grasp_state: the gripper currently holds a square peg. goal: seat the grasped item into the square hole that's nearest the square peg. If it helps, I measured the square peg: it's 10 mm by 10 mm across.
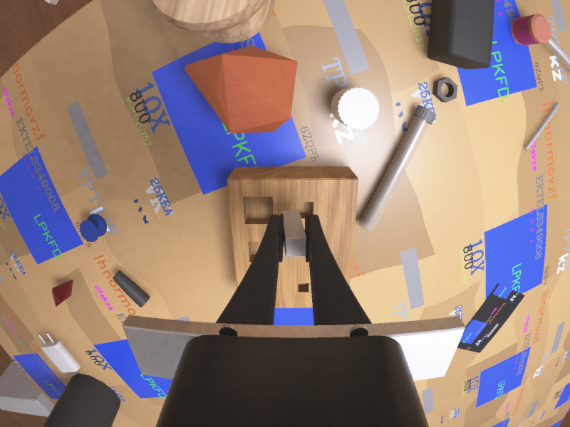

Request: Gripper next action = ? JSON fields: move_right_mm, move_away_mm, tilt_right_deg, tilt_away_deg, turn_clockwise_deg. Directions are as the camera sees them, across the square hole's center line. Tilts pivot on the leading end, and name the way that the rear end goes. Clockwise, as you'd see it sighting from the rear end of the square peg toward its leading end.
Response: {"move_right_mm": 9.3, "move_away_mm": 0.2, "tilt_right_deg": -3, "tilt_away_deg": 0, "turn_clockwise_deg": 0}
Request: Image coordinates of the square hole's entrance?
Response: (305, 210)
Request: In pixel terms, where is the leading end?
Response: (290, 218)
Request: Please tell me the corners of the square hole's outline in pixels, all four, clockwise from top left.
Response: (296, 202), (313, 202), (313, 218), (296, 218)
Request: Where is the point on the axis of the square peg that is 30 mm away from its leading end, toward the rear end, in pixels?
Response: (294, 239)
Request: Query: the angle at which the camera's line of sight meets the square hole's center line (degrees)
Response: 21°
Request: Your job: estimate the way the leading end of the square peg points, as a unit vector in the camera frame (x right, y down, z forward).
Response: [-0.05, -0.35, 0.93]
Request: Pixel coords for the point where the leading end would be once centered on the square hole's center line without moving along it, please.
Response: (306, 216)
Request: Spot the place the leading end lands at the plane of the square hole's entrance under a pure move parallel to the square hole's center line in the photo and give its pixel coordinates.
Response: (290, 211)
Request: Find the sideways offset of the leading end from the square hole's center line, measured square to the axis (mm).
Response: 9.3 mm
